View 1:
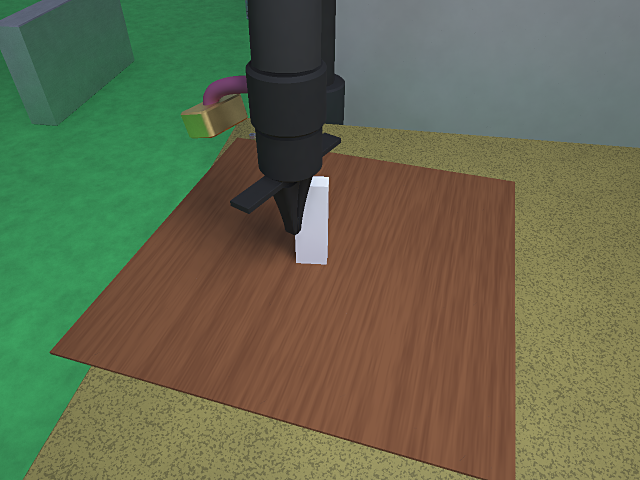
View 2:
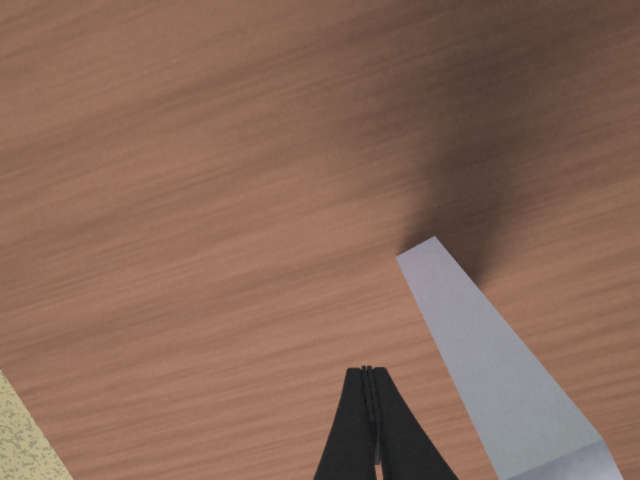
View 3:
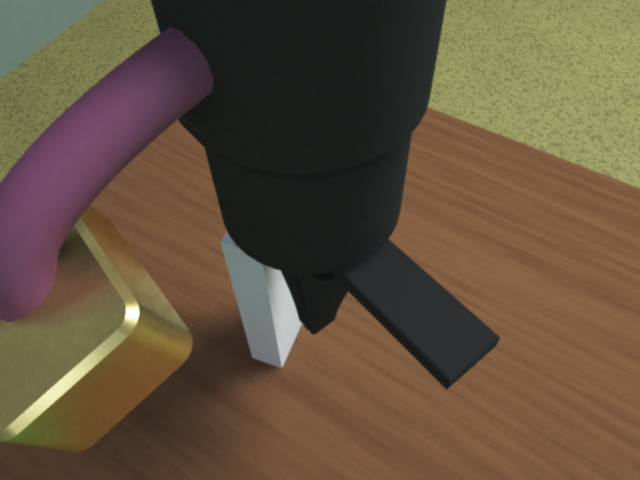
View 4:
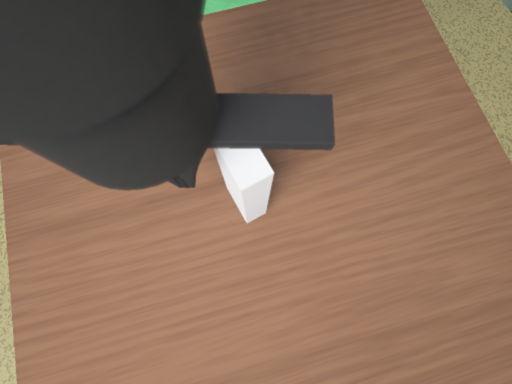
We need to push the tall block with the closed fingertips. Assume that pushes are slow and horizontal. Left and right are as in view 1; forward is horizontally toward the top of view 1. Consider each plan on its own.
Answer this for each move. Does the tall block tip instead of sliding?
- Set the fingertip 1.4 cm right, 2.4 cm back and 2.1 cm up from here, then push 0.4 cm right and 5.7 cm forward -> Yes.
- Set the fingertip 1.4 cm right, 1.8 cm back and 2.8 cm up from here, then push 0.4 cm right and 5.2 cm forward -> Yes.
